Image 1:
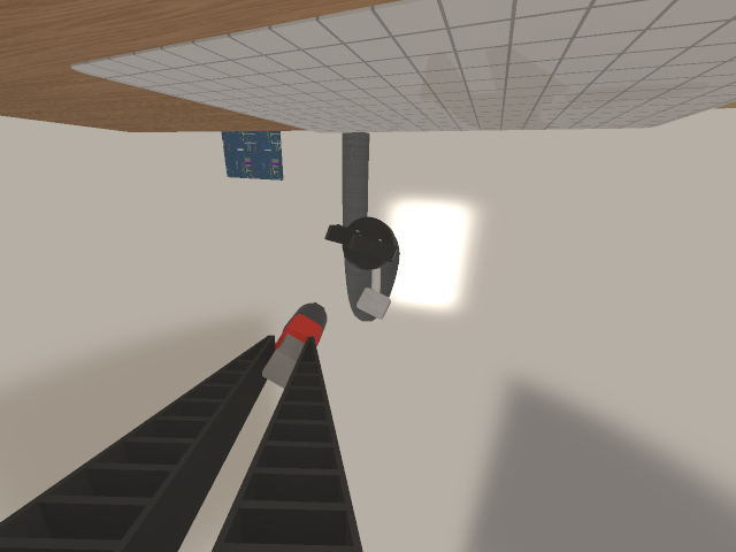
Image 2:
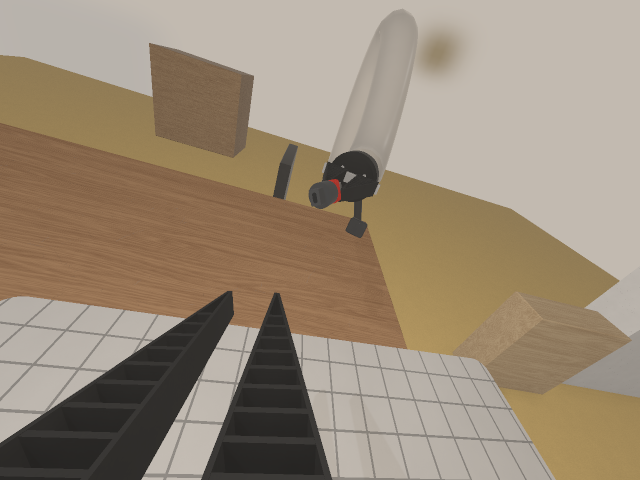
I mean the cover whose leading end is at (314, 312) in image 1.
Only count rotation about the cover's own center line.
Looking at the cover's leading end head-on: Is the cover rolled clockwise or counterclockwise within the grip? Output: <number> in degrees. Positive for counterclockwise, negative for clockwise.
31
